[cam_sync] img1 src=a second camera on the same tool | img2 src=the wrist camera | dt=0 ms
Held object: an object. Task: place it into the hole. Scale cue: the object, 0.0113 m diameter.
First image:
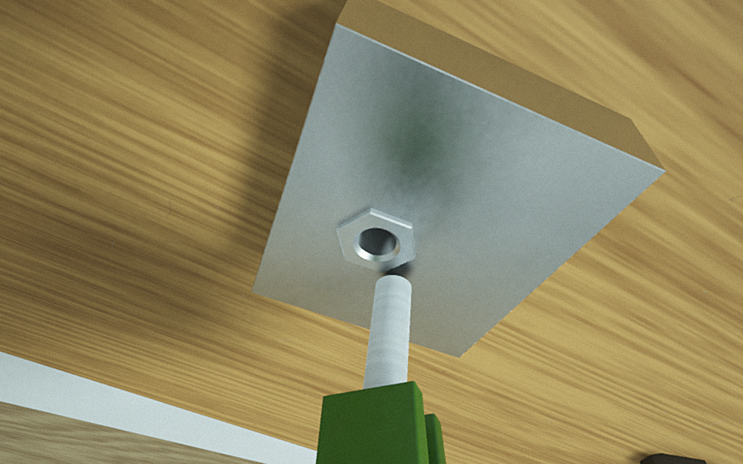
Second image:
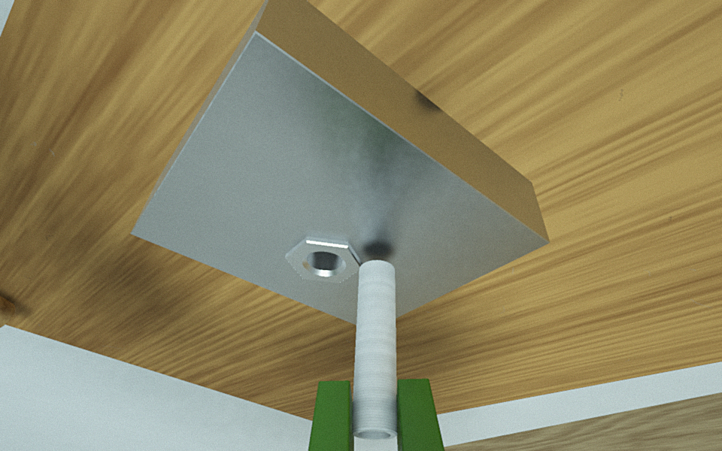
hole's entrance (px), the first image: (376, 245)
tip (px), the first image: (393, 286)
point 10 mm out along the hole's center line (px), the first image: (373, 270)
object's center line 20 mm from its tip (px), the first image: (388, 342)
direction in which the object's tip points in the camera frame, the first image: [0.11, -0.69, 0.72]
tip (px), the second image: (377, 270)
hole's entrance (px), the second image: (324, 264)
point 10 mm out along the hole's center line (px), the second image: (320, 291)
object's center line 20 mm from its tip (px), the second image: (376, 328)
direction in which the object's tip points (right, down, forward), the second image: [0.04, -0.77, 0.63]
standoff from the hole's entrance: 2 mm
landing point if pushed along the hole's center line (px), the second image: (377, 265)
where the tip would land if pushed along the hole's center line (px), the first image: (393, 282)
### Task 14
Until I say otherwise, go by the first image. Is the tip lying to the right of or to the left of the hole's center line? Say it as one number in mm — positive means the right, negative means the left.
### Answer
7
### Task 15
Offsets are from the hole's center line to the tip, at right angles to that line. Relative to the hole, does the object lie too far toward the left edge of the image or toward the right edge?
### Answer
It lies too far toward the right edge.
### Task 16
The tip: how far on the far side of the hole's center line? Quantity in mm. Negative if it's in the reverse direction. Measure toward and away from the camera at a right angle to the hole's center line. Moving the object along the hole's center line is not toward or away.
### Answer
16
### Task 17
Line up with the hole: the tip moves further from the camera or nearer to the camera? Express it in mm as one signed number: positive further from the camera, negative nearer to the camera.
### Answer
-16
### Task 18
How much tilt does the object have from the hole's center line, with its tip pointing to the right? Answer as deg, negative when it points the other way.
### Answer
0
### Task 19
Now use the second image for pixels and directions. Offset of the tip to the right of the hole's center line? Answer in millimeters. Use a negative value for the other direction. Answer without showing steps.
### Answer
17
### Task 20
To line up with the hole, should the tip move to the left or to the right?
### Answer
left
